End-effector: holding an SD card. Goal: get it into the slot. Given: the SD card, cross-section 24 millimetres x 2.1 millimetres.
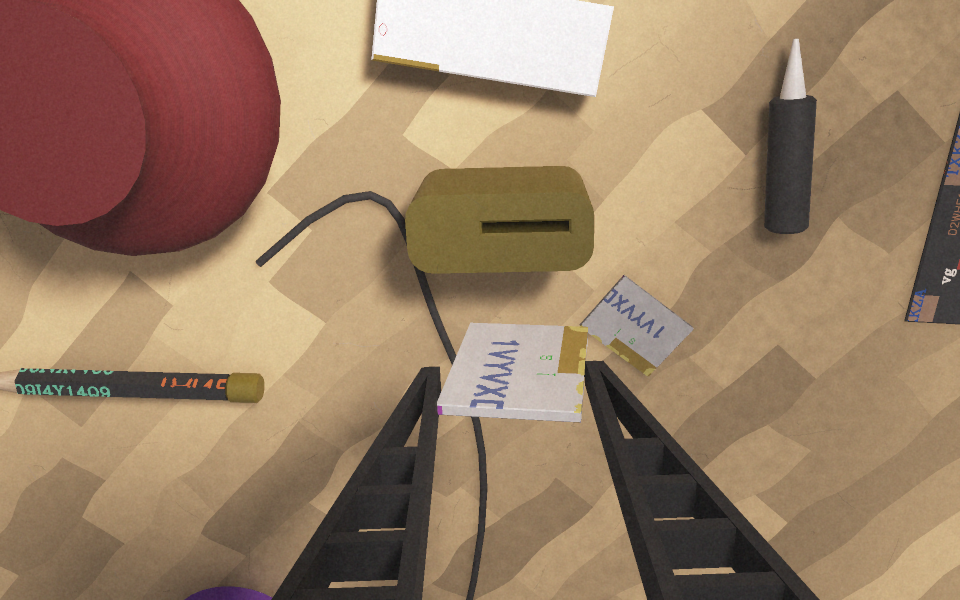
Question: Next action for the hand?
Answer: Swing the SD card's rear end 7.0° right and 2.0° closer to the camera, pivoting on its leading end. Shift the SD card 2.0 mm closer to the camera. Then slide it straight in.
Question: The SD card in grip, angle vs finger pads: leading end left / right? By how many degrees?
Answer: 10.0° right
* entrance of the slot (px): (525, 227)
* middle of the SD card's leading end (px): (528, 328)
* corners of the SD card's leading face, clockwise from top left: (470, 322), (588, 326), (588, 335), (470, 331)
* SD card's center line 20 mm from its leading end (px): (516, 377)
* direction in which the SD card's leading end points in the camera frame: [0.16, -0.39, 0.91]
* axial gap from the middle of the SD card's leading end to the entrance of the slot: 67.3 mm
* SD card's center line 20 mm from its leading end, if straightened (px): (530, 374)
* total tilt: 7.3°
